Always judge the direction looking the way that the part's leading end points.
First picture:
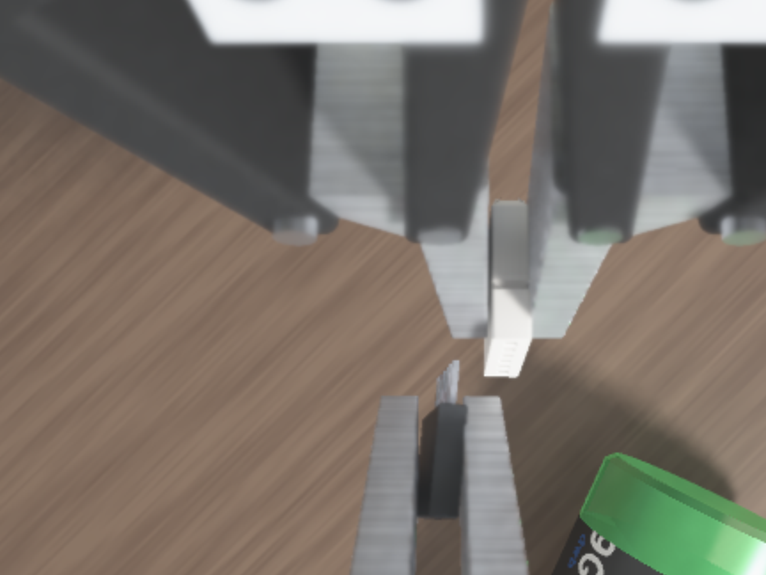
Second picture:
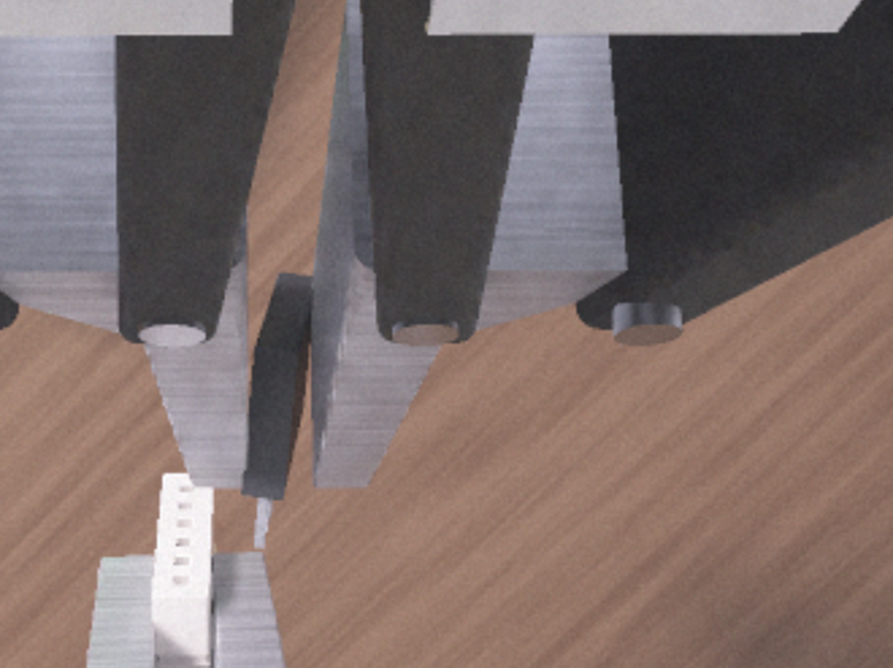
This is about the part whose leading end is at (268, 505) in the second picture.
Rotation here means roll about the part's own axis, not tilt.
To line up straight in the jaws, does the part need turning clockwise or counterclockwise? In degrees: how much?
8 degrees counterclockwise
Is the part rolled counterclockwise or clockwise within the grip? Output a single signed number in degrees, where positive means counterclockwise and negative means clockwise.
-8
